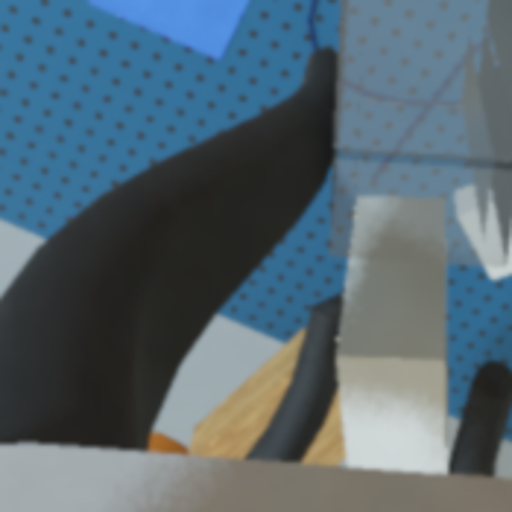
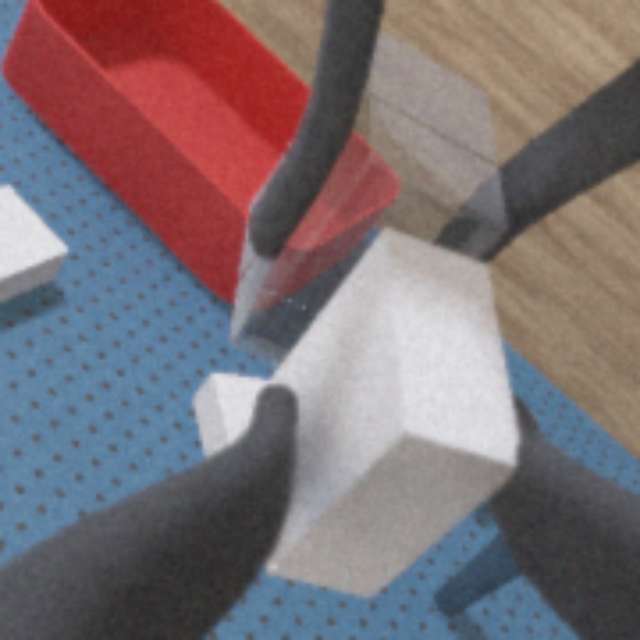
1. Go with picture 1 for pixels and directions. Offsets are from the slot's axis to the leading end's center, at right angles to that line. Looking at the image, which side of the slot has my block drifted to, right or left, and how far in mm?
Left, 1.3 mm

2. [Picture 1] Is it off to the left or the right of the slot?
left

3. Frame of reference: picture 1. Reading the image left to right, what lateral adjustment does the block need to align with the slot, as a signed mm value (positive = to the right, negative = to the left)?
+1.3 mm

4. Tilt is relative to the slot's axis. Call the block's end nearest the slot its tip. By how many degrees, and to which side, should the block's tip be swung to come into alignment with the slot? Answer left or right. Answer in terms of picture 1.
5.9 degrees, right

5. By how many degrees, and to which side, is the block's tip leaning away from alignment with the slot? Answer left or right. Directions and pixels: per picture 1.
5.9 degrees, left

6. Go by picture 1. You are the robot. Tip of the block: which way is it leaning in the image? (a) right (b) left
b

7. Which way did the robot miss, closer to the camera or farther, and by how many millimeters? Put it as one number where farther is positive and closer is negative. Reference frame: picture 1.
-7.0 mm

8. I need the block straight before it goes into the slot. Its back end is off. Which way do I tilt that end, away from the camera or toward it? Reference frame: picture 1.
Toward the camera.

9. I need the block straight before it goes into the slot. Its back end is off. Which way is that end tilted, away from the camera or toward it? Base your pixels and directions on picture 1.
Away from the camera.

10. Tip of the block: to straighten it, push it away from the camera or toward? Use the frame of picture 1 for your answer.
Away
